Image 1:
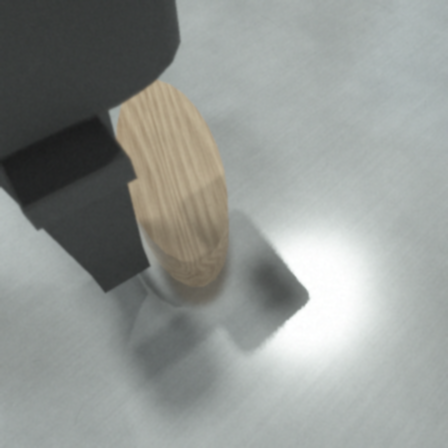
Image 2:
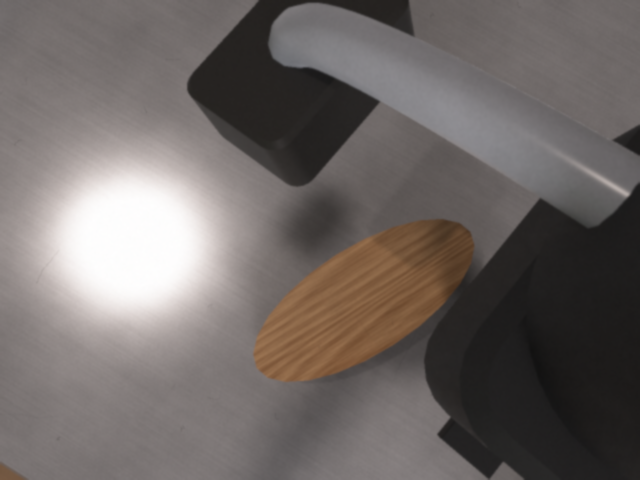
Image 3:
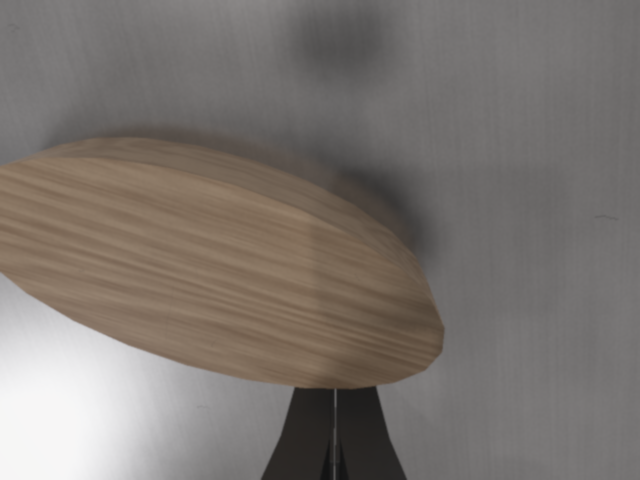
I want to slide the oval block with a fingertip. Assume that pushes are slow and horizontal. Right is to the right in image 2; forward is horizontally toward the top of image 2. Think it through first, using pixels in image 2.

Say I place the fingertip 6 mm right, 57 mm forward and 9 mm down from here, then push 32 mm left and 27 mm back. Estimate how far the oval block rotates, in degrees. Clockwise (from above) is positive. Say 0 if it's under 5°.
Center of mass: [362, 299]
Path: [482, 197] to [418, 251]
The line of the push goes through the center of mass.
That leaves almost no lever to turn it.
Answer: 0
